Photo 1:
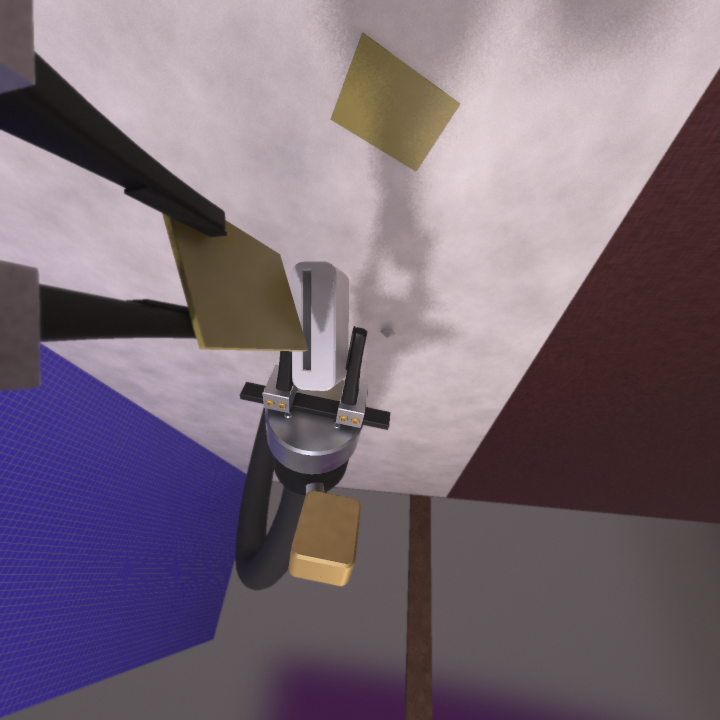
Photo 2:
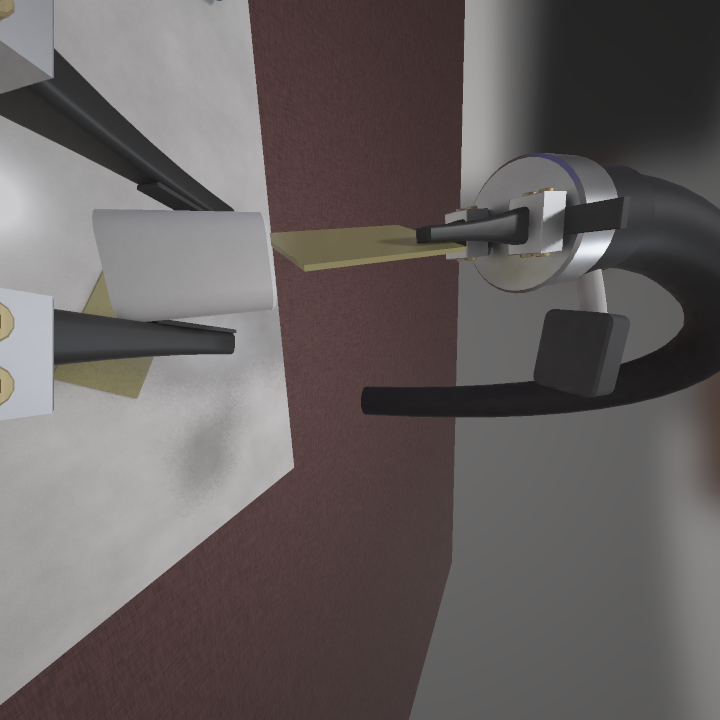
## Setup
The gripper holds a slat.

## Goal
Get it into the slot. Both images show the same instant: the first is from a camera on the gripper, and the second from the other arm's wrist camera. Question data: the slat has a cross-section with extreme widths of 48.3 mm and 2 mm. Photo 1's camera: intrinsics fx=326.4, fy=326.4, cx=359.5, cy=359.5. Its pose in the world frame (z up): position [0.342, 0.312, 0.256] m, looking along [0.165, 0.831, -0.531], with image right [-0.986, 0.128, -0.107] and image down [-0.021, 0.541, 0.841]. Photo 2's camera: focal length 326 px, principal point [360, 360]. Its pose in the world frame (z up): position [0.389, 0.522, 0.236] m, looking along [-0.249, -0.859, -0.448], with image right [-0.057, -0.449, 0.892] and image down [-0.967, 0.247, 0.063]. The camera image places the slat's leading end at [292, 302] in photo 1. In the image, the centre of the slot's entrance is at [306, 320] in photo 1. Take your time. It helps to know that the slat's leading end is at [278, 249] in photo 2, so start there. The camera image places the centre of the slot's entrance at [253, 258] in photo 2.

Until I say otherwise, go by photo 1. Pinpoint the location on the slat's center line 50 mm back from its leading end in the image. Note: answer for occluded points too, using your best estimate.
[226, 279]
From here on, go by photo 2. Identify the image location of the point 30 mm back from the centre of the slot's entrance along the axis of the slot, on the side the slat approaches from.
[338, 256]
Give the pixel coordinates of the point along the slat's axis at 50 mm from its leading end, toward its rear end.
[391, 239]
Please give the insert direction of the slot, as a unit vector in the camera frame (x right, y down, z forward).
[-0.91, 0.15, -0.38]
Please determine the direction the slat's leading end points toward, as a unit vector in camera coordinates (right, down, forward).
[-0.86, 0.24, -0.45]
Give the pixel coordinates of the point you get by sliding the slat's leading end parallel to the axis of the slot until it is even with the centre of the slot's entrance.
[249, 250]
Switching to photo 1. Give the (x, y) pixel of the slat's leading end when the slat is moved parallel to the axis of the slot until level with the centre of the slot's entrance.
[299, 303]
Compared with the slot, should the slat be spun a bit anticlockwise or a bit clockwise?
clockwise
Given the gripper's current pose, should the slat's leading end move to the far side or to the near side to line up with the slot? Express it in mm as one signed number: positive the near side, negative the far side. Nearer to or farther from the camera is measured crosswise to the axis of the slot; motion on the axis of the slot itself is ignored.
+4.1
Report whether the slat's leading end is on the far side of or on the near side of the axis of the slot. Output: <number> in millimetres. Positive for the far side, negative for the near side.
+4.1
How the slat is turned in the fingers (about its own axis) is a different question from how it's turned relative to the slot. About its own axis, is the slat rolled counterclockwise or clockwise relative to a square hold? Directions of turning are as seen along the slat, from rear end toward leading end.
Counterclockwise
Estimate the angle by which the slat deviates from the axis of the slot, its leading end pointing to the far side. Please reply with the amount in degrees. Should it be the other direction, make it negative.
-4
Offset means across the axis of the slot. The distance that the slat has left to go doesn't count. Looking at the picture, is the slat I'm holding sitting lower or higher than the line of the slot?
higher
